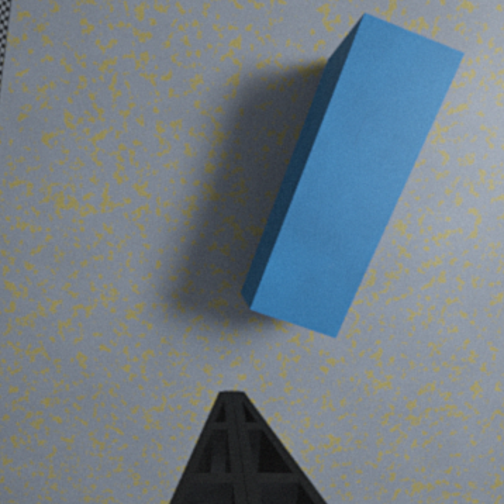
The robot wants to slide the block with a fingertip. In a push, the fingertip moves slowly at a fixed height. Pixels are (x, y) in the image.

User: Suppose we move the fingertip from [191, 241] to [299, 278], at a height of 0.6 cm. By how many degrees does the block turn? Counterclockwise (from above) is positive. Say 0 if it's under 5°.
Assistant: 32
